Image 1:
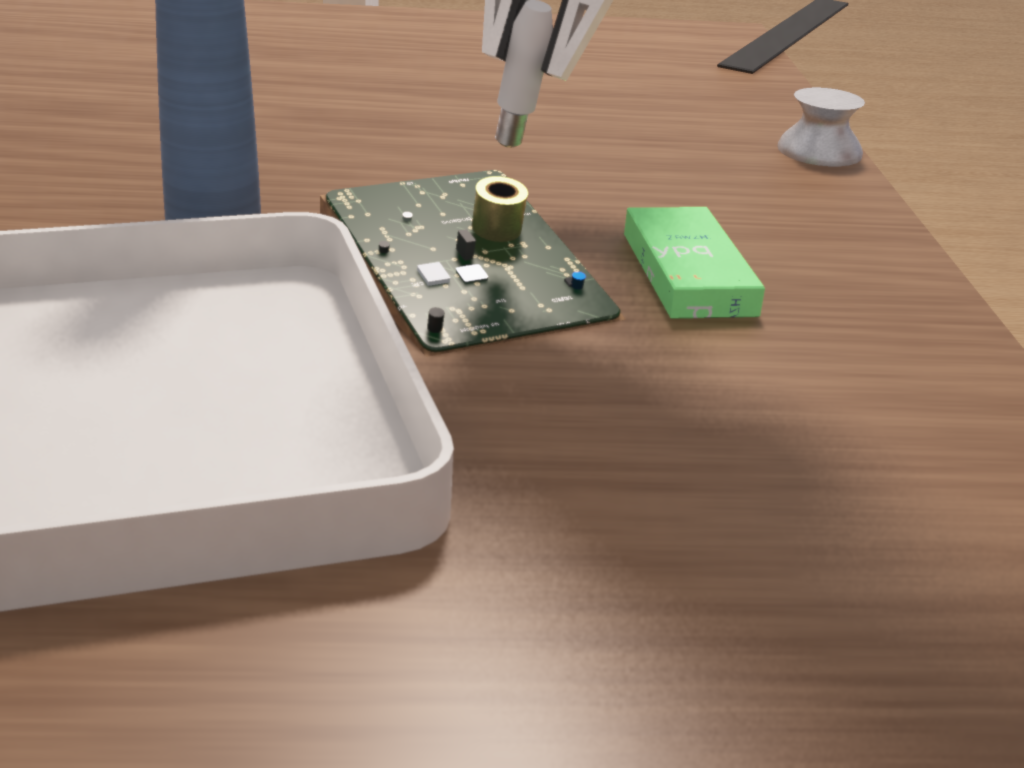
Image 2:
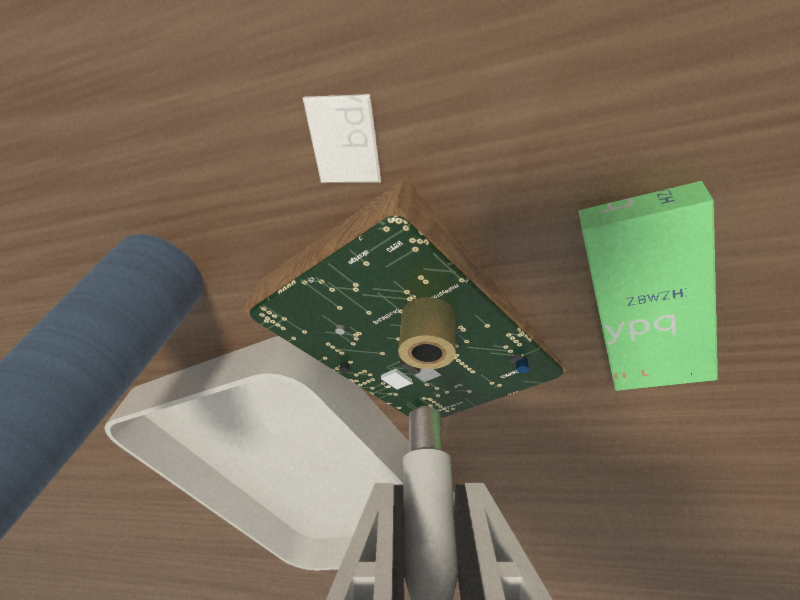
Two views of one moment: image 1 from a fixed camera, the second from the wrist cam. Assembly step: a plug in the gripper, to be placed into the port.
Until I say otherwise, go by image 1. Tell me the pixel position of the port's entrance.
(502, 190)
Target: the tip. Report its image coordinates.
(507, 142)
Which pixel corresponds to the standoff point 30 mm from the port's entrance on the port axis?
(513, 109)
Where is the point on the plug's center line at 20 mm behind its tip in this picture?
(520, 87)
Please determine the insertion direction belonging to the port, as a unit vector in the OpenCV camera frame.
[-0.13, 0.77, 0.62]
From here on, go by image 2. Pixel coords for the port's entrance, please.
(427, 353)
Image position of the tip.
(424, 411)
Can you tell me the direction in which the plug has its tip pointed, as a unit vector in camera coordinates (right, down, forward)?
[0.00, -0.74, 0.67]
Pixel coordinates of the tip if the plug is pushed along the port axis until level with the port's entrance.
(426, 356)
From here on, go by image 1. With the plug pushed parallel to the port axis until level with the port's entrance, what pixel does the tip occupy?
(500, 192)
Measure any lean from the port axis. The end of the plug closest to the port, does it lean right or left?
It leans left.
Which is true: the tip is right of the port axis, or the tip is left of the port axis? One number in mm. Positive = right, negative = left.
-0.3
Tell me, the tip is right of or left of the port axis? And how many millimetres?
0.3 mm left
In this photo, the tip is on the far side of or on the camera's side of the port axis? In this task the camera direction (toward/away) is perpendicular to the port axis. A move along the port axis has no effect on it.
Camera's side
